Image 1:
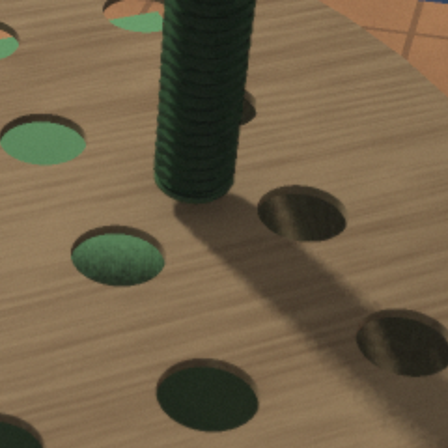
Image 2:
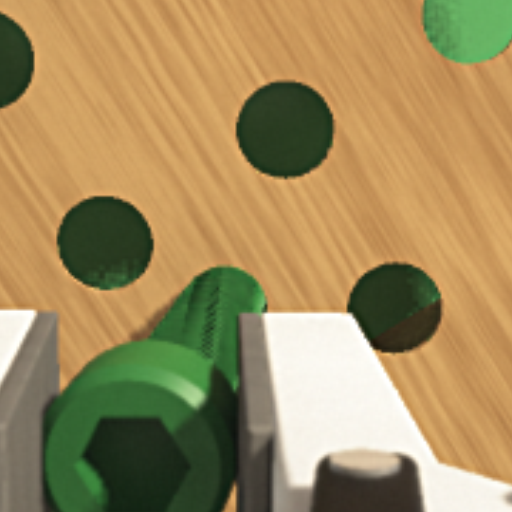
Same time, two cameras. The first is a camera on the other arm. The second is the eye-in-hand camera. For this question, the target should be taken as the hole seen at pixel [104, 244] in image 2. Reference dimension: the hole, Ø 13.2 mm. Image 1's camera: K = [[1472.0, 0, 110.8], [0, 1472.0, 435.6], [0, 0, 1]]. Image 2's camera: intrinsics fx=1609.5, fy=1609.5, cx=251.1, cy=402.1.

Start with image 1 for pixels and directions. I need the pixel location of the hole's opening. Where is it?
(118,255)
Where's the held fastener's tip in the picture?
(193,177)
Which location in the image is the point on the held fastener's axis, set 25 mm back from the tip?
(206,35)
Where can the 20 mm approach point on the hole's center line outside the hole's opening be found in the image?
(127,133)
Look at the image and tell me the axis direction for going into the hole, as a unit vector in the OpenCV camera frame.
[-0.05, 0.69, 0.72]
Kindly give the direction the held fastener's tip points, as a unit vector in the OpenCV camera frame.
[-0.03, 0.60, 0.80]
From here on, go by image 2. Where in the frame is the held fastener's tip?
(225,307)
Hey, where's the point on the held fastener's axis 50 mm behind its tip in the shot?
(172,397)
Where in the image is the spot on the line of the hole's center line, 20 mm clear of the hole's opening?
(94,270)
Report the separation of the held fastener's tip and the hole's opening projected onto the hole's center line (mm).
3 mm
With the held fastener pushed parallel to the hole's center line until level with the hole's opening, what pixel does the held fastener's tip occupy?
(225,303)
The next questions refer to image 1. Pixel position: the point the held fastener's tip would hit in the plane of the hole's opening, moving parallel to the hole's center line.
(191,192)
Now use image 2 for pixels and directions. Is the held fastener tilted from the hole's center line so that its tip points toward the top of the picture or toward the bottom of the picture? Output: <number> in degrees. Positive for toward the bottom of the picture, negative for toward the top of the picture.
+0.5
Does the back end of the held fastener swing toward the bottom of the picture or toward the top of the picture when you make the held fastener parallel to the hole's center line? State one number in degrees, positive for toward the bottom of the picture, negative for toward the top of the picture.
+0.5
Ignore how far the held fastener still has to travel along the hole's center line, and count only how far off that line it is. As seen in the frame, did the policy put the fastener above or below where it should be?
Below
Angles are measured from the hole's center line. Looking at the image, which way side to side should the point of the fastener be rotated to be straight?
Left
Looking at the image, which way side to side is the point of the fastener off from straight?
Right
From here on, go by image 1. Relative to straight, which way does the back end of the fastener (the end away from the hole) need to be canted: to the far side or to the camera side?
Far side
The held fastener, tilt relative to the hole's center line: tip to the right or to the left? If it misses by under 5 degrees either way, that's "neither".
neither
